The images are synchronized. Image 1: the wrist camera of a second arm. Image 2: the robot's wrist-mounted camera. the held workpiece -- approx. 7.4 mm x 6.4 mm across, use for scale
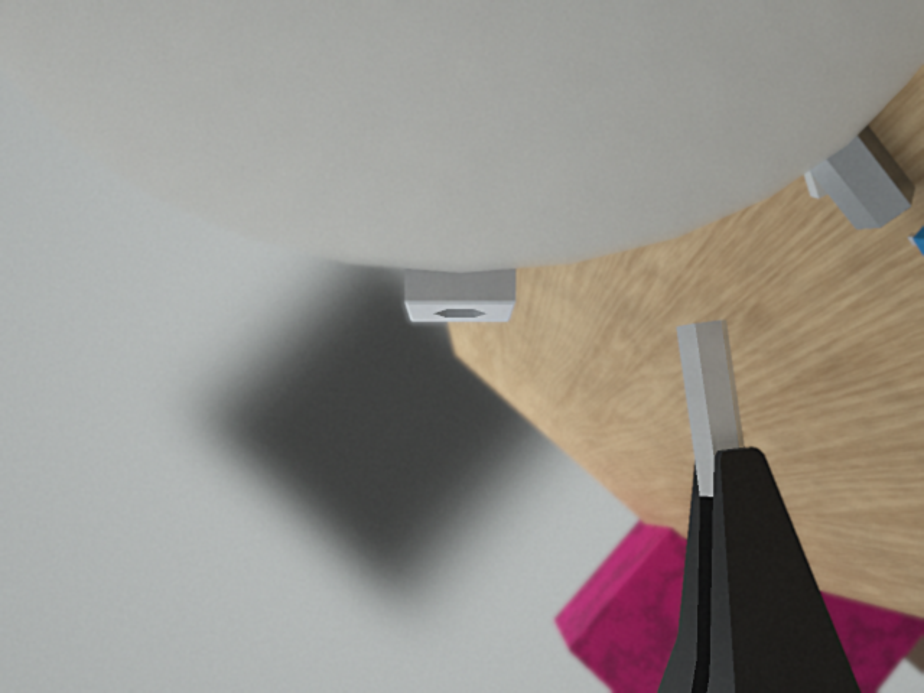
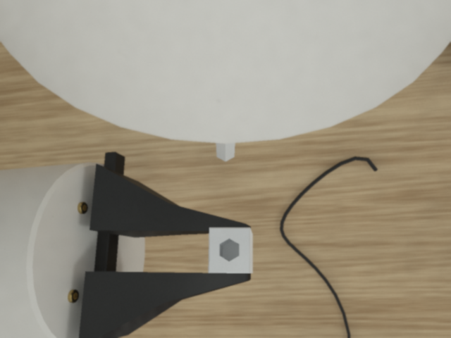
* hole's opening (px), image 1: [460, 313]
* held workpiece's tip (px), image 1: [701, 323]
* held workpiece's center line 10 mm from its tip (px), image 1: [711, 391]
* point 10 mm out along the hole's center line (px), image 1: [460, 381]
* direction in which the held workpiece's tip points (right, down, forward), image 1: [-0.13, -0.99, 0.04]
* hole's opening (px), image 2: [229, 249]
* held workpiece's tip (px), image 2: [225, 152]
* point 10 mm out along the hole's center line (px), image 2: [226, 248]
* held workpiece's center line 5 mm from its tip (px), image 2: [225, 146]
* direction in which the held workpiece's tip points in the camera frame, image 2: [0.00, 0.38, 0.93]
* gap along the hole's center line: 0.0017 m
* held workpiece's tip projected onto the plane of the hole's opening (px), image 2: [225, 153]
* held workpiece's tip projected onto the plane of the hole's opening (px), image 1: [700, 311]
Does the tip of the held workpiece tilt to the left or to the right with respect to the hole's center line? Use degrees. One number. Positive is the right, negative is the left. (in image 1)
-6
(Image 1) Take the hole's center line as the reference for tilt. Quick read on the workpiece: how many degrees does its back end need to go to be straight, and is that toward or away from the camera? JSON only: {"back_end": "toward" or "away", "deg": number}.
{"back_end": "toward", "deg": 7}
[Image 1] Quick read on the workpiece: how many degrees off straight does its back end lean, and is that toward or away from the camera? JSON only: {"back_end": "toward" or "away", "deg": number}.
{"back_end": "away", "deg": 7}
